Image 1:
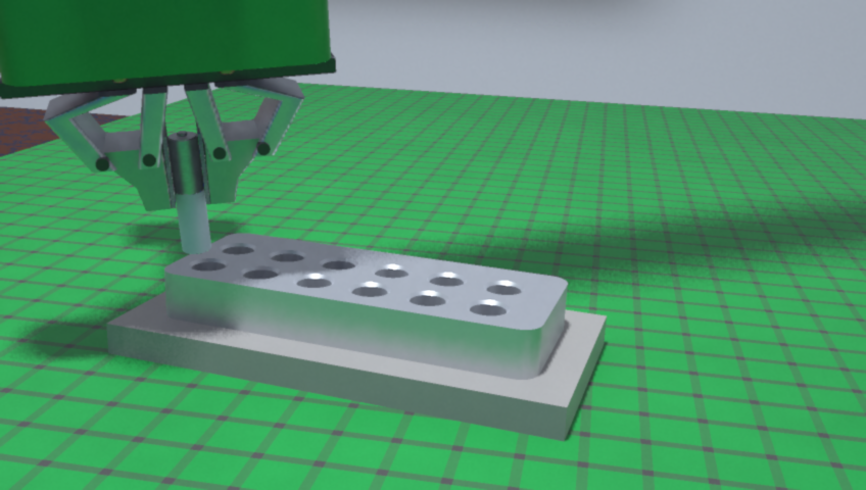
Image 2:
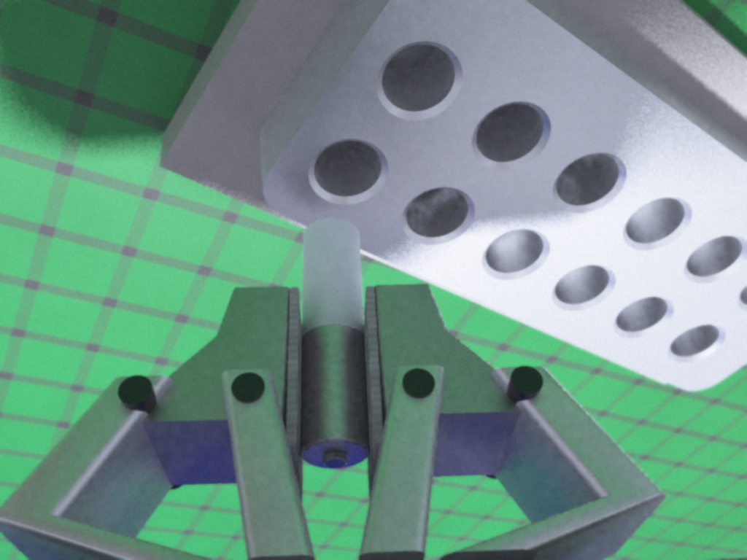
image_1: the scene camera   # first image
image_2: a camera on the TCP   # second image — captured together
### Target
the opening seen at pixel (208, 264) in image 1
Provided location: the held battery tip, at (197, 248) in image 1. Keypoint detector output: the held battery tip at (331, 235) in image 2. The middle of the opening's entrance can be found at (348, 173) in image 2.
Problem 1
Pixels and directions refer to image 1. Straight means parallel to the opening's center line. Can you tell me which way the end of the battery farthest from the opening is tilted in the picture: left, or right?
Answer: Left
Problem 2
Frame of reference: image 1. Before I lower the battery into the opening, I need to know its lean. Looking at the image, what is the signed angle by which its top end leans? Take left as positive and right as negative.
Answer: 5°
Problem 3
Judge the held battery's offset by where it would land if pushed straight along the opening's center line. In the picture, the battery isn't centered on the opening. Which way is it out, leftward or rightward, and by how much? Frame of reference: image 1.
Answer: Leftward, 4 mm
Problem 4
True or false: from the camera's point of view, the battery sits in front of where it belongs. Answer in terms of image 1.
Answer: True
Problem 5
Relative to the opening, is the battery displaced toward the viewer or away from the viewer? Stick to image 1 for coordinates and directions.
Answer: Toward the viewer
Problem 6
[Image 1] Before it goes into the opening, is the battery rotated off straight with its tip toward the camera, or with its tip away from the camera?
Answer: It's rotated with its tip away from the camera.
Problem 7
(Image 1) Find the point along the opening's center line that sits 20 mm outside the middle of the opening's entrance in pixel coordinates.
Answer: (206, 214)
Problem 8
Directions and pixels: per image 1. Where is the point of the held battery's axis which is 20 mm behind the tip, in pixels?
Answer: (190, 198)
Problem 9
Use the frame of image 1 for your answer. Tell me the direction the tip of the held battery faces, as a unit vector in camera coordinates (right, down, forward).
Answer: [0.01, 0.90, 0.43]
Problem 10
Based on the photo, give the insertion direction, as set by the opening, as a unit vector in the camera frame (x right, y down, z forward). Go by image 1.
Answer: [-0.04, 0.95, 0.30]
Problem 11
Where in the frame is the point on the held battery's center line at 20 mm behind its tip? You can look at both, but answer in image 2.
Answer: (332, 323)
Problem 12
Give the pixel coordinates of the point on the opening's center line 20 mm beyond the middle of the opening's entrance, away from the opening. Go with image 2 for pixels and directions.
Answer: (361, 243)
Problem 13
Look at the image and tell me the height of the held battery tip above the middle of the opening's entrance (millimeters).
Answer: 9
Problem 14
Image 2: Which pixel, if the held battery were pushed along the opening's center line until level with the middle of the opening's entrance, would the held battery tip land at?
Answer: (327, 205)
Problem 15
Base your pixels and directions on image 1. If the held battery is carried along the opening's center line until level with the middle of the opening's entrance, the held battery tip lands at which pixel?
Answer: (197, 271)
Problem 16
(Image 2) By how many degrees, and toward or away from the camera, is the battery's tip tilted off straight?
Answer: 7 degrees, toward the camera.
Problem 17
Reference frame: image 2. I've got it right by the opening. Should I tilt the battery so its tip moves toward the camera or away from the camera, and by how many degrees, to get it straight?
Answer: Tip away from the camera, 7°
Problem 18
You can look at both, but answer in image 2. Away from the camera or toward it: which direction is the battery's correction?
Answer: Toward the camera.
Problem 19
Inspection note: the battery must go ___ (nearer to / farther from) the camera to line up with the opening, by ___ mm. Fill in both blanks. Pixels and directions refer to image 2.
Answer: Nearer to, 7 mm
